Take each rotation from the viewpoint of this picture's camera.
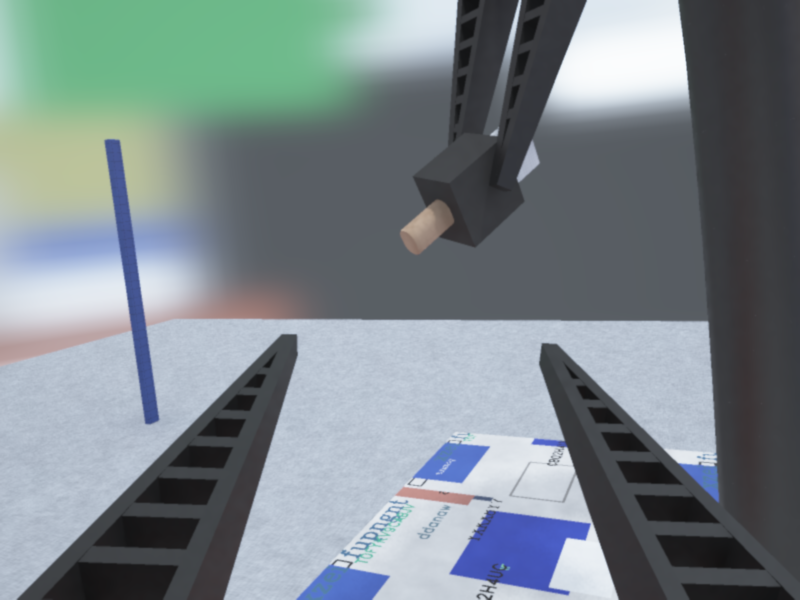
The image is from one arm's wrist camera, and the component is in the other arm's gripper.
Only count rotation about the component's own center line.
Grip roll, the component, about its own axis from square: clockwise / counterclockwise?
Clockwise
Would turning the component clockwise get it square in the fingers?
No
